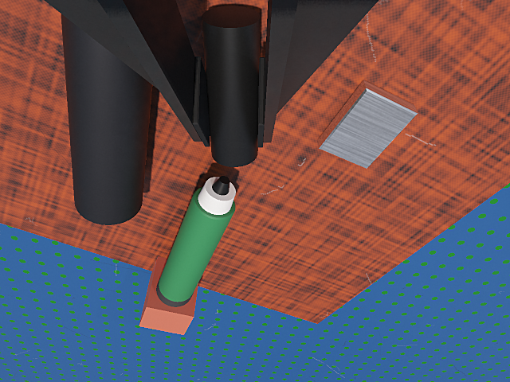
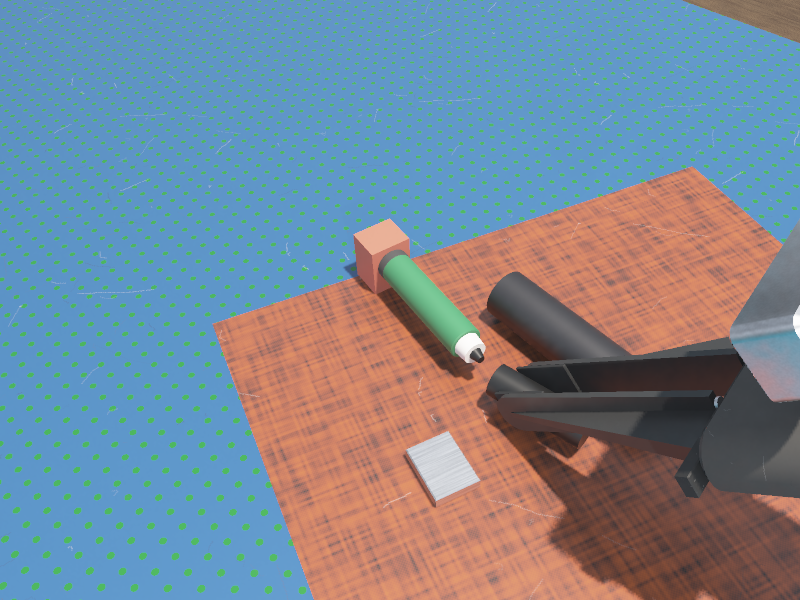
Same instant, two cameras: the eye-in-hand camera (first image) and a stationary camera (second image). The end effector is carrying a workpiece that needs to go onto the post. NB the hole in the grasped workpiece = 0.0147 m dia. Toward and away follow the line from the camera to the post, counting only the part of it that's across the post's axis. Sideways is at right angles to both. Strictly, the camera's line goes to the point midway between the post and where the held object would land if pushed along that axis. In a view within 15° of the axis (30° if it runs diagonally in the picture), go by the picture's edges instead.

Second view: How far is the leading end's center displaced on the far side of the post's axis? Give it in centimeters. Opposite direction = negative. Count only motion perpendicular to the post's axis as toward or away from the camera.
0.25
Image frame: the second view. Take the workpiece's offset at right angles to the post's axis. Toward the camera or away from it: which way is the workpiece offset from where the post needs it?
Away
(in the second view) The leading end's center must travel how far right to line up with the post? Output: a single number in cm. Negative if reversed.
0.12
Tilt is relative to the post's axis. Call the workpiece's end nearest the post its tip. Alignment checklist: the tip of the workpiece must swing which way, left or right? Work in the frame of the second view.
right
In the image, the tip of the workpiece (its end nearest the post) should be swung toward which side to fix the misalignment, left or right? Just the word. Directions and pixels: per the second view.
right
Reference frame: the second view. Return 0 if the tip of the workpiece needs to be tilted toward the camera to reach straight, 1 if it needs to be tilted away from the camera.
1
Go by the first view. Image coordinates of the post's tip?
(224, 179)
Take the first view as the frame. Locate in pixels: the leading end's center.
(234, 153)
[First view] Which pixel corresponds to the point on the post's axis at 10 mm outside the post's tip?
(232, 161)
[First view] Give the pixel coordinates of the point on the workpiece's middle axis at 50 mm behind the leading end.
(231, 21)
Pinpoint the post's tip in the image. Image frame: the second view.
(481, 360)
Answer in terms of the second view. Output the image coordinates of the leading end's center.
(495, 379)
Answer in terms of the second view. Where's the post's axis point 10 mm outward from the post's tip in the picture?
(493, 372)
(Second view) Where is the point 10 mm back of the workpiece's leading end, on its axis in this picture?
(512, 389)
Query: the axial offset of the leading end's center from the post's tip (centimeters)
1.21 cm
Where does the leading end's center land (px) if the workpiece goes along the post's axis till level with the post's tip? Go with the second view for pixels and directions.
(481, 363)
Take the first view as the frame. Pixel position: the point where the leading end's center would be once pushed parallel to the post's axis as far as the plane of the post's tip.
(224, 174)
